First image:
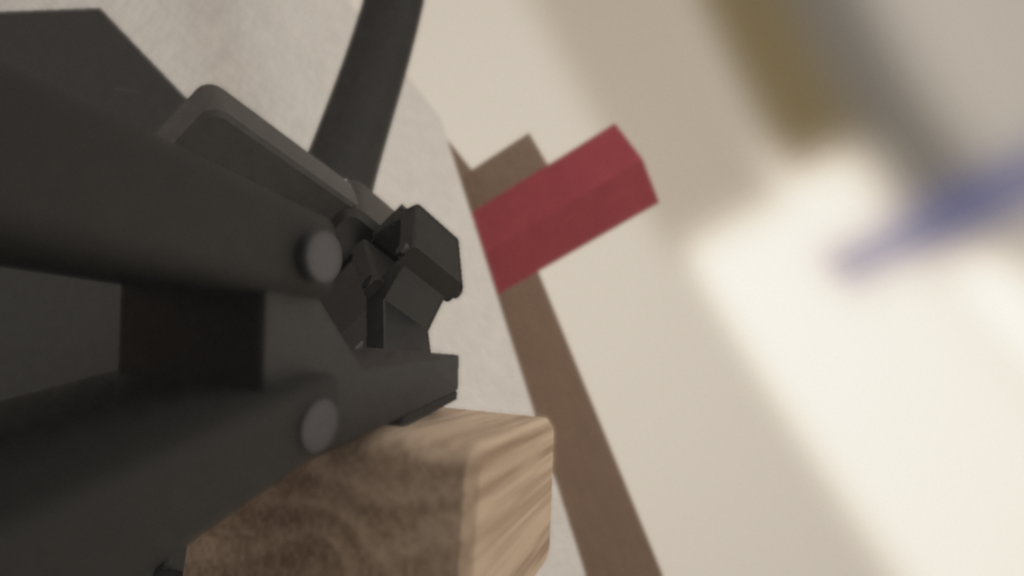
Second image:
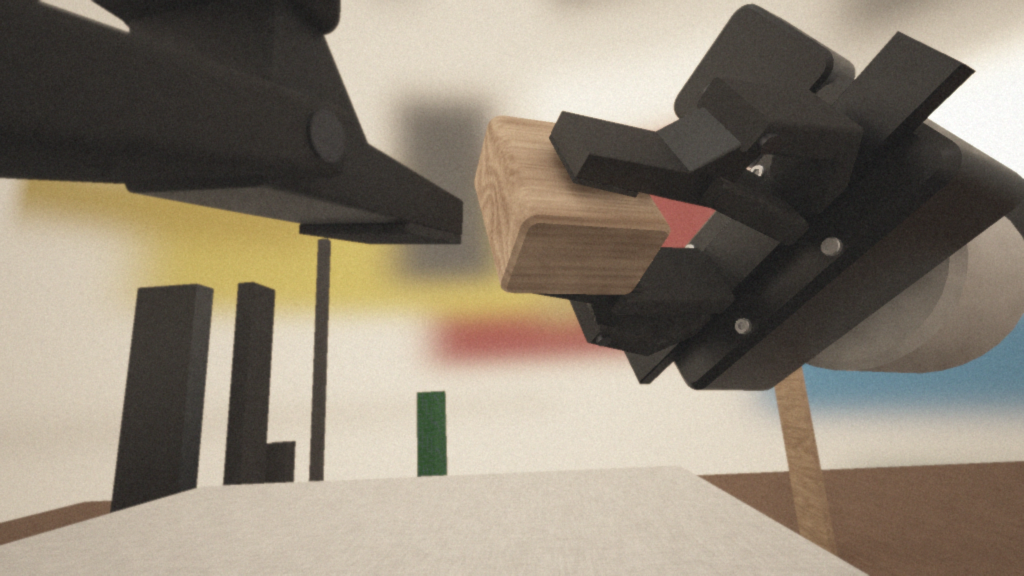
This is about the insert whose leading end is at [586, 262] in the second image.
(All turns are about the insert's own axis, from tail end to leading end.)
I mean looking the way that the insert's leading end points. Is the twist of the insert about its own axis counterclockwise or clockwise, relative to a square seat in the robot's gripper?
Clockwise
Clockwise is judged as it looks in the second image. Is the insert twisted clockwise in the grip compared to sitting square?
No
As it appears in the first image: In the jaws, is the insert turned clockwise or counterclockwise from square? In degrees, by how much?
9 deg clockwise
